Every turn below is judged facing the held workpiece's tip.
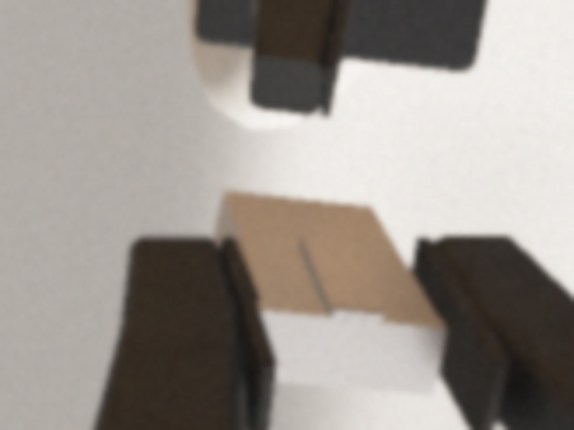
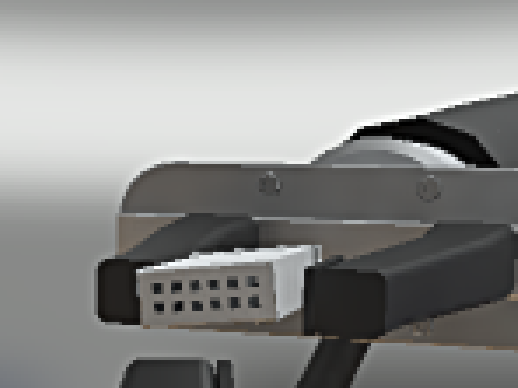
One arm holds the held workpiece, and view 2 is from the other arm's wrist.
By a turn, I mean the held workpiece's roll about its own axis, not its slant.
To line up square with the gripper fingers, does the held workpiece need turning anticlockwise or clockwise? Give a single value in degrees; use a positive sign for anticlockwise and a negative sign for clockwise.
-7
